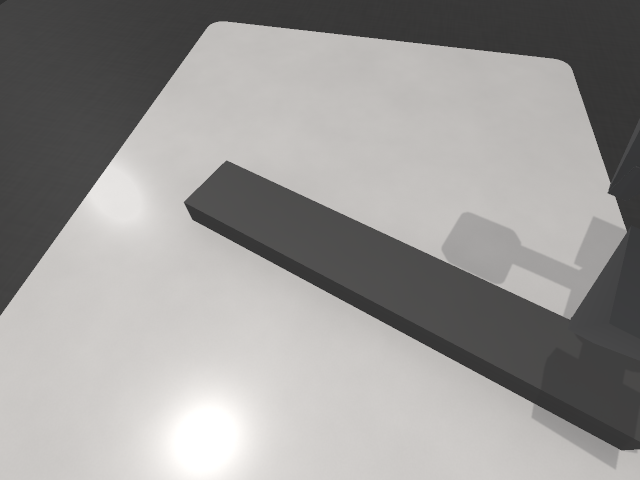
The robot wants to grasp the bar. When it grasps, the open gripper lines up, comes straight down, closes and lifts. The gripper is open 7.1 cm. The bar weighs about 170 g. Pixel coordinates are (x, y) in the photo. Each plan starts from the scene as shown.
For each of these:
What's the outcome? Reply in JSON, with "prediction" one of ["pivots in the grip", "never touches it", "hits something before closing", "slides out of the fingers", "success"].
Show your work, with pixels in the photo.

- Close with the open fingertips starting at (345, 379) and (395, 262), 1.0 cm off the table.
Way in: a finger hits the bar at (405, 257).
Answer: {"prediction": "hits something before closing"}

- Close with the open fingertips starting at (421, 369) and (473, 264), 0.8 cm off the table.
Way in: clear.
The fingers overlap it by 1.0 cm from their tips.
Width at the pads: 4.1 cm
Once gripped, the pads press on it head-on.
Weight: about 170 g
Center of mass: (387, 278), 3.6 cm horizontally from the middle of where it's gripped
The pads can hold that.
Answer: {"prediction": "success"}

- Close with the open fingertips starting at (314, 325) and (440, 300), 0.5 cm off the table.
Way in: a finger hits the bar at (452, 297).
Answer: {"prediction": "hits something before closing"}
